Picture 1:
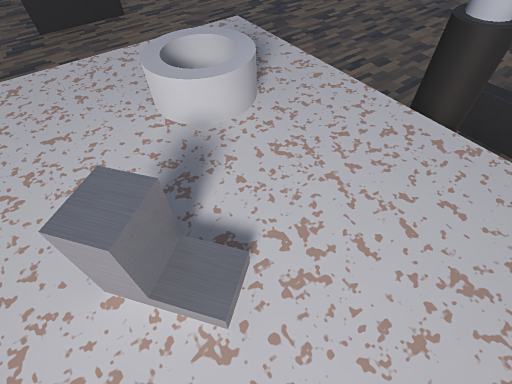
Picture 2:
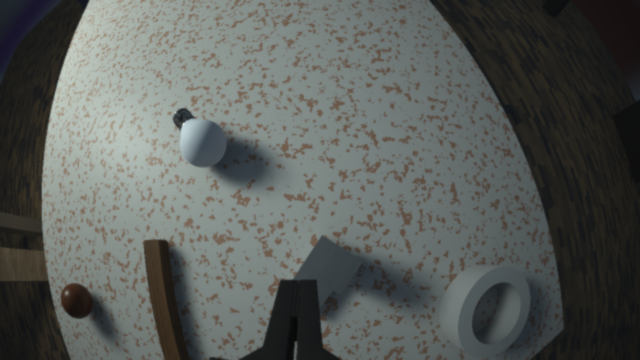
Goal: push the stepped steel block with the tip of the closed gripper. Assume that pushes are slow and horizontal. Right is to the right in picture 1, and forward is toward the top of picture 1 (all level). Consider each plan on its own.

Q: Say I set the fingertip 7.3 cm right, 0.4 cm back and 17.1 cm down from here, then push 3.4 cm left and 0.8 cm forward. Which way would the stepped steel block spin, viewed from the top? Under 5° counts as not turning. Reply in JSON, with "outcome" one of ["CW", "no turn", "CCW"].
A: {"outcome": "no turn"}

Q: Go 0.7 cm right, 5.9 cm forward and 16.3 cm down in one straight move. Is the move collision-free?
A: No.

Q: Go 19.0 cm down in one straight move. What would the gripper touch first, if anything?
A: The stepped steel block

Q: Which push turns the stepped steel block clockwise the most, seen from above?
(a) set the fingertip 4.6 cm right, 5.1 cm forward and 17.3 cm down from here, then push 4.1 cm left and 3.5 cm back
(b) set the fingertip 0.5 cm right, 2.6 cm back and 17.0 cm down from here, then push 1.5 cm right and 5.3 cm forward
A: (a)

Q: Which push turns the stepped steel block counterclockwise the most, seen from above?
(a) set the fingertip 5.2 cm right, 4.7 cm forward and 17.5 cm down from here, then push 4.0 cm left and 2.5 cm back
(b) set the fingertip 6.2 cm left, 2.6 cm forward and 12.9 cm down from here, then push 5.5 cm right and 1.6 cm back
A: (b)
